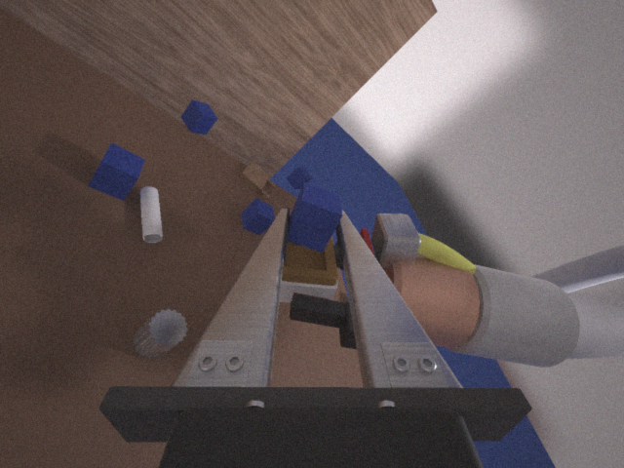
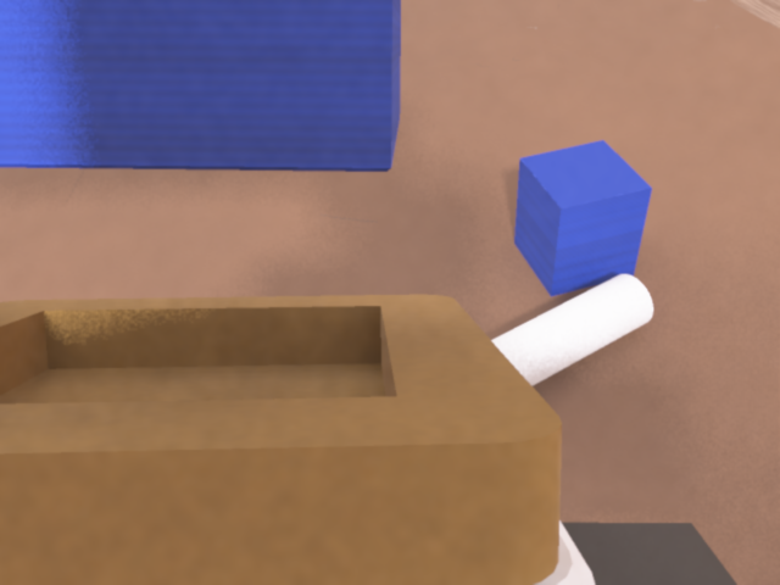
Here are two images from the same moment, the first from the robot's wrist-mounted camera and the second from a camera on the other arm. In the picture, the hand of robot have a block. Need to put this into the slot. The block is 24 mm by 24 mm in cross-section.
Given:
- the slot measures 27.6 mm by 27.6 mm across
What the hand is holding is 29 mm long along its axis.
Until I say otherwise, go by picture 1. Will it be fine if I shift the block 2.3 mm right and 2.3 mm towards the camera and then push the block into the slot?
No. Tilt the block's rear end 11° left and 2° towards the camera, pivoting on its leading end. Roll it 4° counterclockwise, as seen from its rear end. Then make that move, and push it straight in.
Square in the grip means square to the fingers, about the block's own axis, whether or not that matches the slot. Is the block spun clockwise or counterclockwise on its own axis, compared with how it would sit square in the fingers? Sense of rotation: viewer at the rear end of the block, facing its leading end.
clockwise
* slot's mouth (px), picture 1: (304, 253)
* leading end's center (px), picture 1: (304, 235)
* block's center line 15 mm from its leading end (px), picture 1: (313, 216)
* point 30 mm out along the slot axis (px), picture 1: (312, 215)
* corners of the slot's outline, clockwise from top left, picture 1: (284, 238), (323, 243), (327, 270), (282, 266)
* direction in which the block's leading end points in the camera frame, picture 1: [-0.37, 0.76, 0.54]
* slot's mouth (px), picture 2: (170, 341)
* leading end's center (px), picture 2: (209, 138)
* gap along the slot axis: 12.9 mm
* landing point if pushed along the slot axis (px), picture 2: (217, 335)
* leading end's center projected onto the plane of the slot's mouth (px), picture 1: (301, 250)
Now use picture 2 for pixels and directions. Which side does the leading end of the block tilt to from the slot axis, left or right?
right
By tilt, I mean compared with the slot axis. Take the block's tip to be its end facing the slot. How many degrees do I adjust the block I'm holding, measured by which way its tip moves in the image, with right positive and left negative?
-2°
